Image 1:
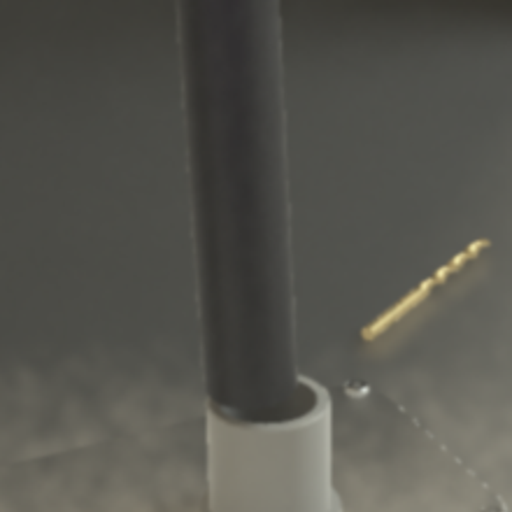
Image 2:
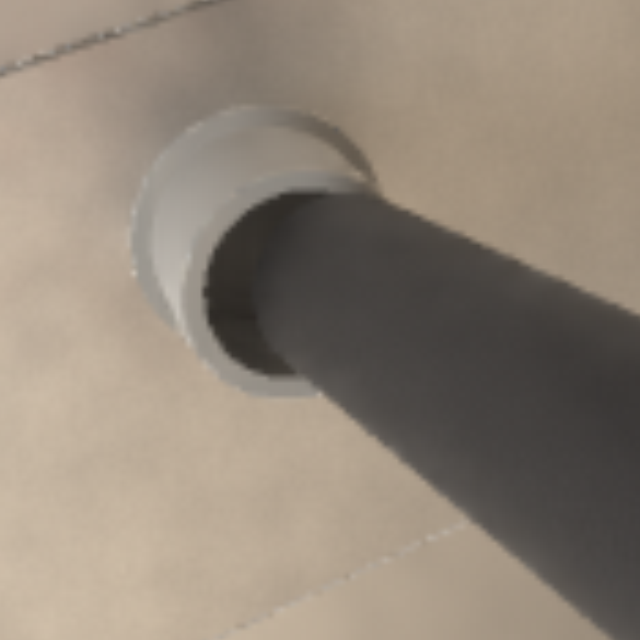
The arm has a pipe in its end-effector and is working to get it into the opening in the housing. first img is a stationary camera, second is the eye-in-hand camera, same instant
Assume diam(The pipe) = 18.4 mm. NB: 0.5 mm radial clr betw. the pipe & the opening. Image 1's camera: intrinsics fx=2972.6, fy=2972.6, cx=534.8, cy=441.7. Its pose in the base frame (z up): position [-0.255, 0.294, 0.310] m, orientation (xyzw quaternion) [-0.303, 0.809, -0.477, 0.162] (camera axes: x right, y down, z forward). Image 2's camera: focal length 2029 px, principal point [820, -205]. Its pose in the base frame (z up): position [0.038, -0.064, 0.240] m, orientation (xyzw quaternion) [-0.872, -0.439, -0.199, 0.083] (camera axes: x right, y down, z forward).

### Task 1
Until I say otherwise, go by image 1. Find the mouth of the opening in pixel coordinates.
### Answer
[268, 399]
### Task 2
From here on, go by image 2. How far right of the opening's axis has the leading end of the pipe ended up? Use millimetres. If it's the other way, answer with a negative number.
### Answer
3.5
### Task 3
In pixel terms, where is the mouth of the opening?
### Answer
[300, 284]
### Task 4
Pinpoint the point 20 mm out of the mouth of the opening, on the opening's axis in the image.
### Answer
[340, 337]
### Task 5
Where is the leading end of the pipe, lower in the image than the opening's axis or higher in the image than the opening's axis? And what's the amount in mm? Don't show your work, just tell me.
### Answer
higher, 0.7 mm
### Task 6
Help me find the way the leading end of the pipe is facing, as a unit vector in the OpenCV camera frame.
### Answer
[-0.46, 0.06, 0.89]
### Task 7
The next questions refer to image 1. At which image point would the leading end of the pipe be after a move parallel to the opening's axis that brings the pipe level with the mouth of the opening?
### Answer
[251, 403]
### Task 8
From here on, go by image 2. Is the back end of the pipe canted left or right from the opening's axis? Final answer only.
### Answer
right
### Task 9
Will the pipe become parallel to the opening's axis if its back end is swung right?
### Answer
no
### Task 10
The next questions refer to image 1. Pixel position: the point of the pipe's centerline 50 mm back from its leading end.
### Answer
[236, 157]
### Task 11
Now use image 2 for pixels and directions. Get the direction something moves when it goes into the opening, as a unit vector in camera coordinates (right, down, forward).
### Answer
[-0.42, -0.03, 0.91]
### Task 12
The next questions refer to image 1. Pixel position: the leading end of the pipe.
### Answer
[250, 382]
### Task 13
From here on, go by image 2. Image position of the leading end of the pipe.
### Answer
[343, 284]
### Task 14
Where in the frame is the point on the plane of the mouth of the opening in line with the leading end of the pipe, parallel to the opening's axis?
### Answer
[334, 273]
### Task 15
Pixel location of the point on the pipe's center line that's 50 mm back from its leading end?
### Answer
[499, 382]
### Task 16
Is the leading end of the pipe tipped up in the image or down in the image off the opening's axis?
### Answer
down
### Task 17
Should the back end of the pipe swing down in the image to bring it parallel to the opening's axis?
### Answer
yes
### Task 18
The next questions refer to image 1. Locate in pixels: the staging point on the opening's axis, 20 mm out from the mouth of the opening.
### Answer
[266, 308]
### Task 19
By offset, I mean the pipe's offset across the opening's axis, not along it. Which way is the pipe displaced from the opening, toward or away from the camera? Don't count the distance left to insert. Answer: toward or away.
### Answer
toward
